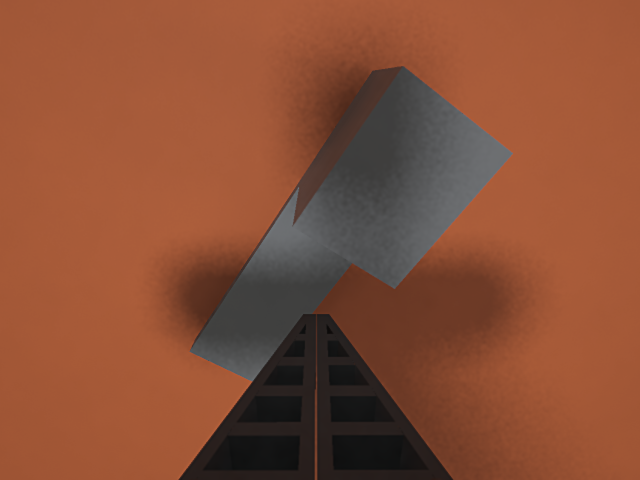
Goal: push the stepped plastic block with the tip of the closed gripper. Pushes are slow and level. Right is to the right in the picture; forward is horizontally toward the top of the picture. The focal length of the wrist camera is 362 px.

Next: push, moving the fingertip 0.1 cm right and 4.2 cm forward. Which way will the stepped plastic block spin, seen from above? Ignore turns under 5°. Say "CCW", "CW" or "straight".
CW
